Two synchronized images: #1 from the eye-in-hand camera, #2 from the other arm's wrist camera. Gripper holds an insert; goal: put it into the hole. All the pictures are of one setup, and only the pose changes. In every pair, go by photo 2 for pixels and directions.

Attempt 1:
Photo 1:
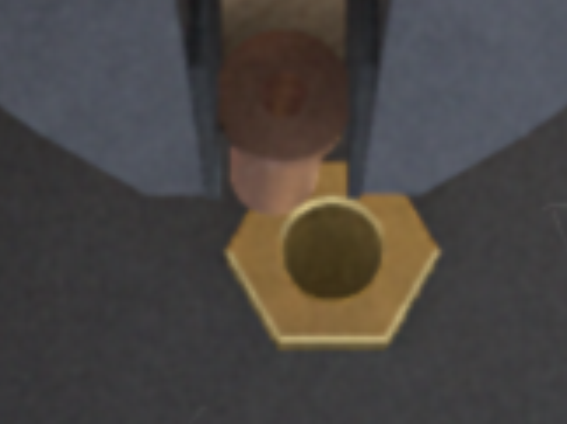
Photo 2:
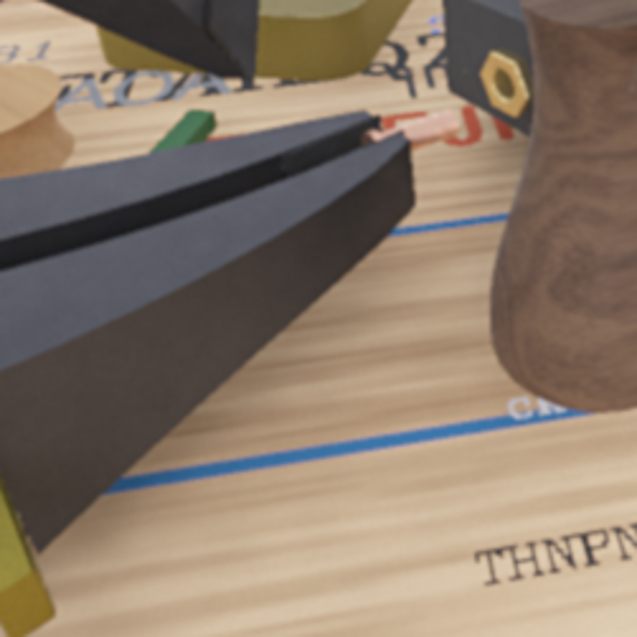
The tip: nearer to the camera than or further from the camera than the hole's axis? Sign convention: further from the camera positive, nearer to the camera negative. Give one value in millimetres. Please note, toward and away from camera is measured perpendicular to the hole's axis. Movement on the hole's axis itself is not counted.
-3.6

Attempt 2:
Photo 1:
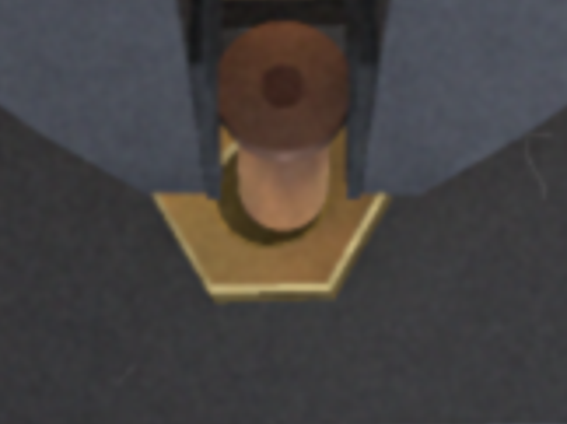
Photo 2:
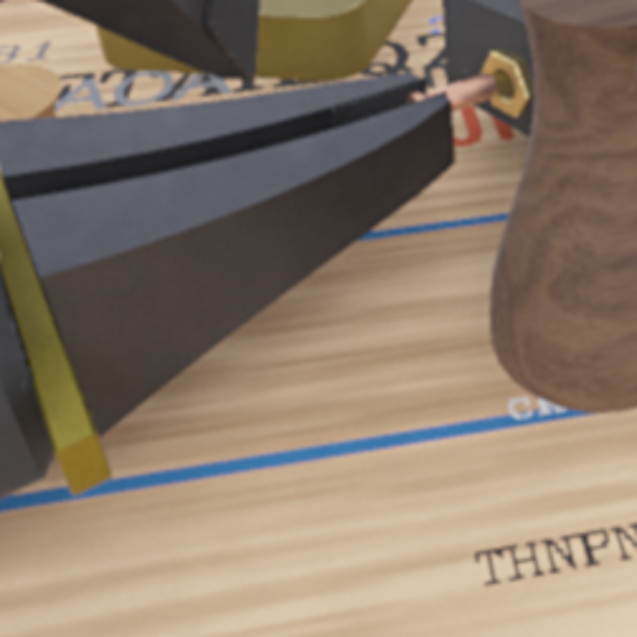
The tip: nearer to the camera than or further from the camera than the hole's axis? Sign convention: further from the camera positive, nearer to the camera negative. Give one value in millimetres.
0.6

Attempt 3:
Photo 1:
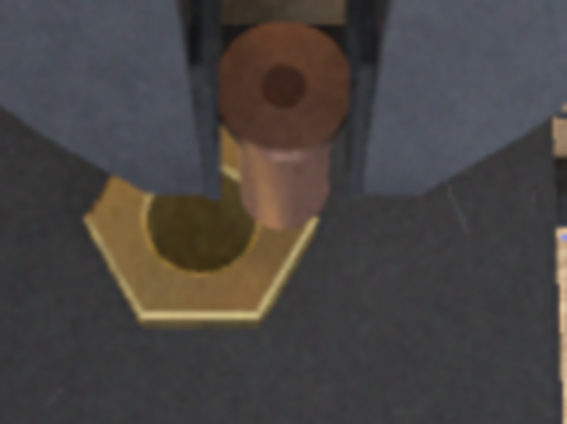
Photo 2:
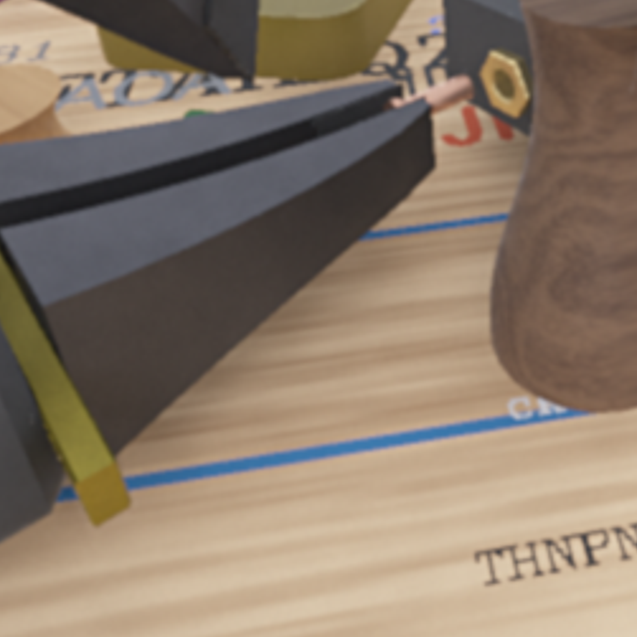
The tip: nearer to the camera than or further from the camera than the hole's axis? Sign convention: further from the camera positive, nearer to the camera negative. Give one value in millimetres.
5.4

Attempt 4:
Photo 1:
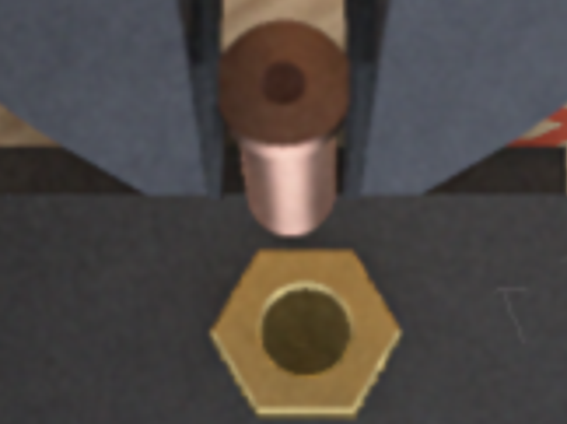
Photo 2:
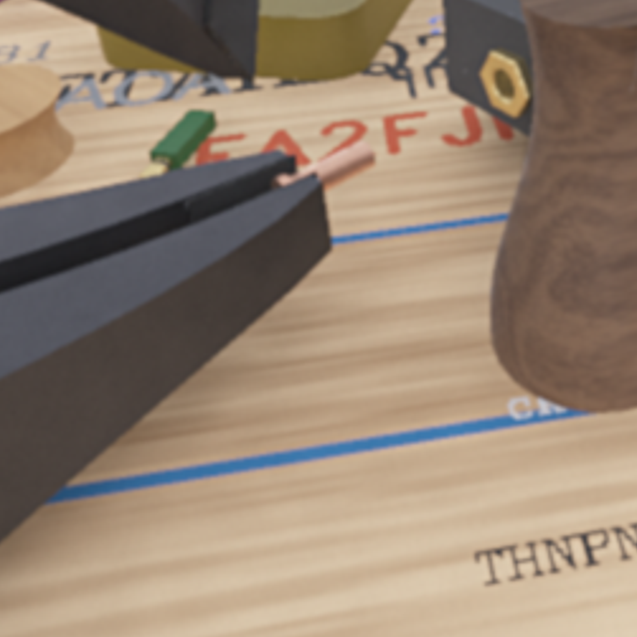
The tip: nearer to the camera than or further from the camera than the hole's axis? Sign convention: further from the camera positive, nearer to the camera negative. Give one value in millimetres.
-0.7

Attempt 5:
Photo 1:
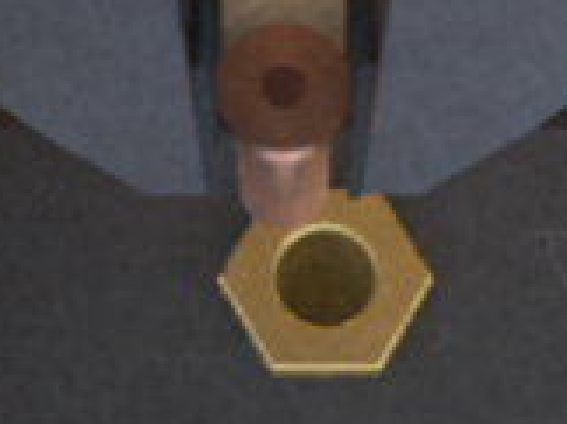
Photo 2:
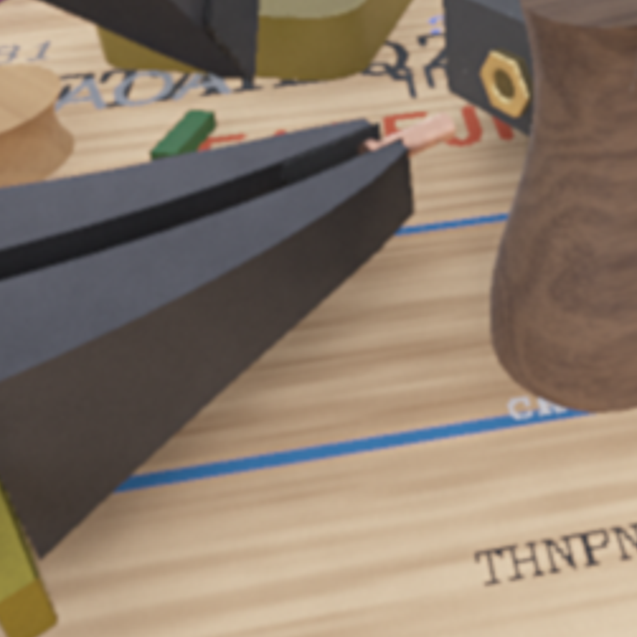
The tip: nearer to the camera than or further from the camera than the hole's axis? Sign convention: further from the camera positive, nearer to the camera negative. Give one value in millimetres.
-1.9
